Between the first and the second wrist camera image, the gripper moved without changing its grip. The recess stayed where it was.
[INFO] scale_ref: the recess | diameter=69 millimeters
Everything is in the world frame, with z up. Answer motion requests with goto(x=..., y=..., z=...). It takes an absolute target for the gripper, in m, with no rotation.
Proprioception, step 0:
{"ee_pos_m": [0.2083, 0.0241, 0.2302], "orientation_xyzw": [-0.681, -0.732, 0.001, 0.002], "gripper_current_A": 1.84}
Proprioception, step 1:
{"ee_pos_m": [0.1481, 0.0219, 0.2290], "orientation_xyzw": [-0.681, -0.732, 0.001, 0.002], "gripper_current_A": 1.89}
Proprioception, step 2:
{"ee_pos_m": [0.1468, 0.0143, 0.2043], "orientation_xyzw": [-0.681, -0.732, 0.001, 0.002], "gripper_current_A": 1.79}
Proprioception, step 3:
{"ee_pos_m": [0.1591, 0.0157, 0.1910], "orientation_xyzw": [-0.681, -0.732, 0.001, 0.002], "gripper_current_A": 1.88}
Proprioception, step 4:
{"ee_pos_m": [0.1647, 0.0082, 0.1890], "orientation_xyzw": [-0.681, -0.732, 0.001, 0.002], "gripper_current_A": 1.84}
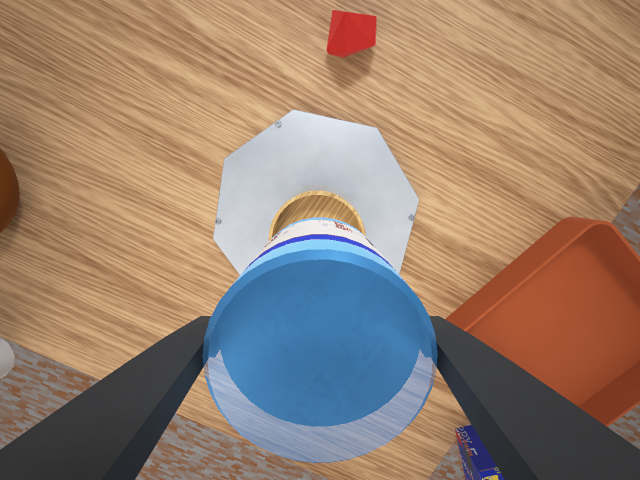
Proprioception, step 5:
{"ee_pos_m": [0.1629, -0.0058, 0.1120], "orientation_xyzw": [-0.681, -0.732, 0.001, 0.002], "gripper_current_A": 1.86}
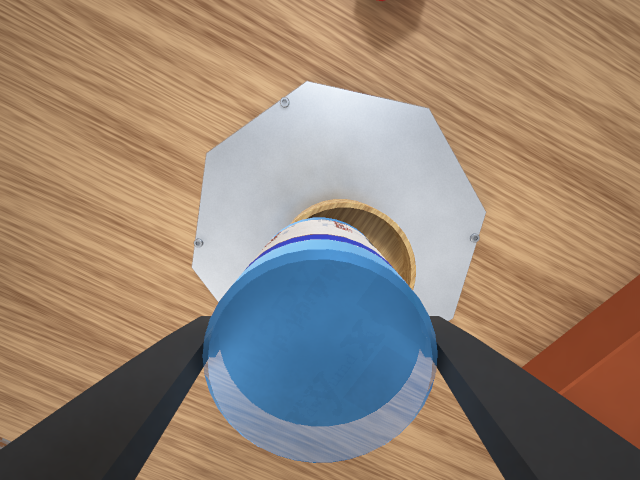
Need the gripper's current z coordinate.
0.1120
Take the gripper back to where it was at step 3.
goto(x=0.1591, y=0.0157, z=0.1910)
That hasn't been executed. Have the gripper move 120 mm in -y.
goto(x=0.1629, y=-0.1258, z=0.1120)
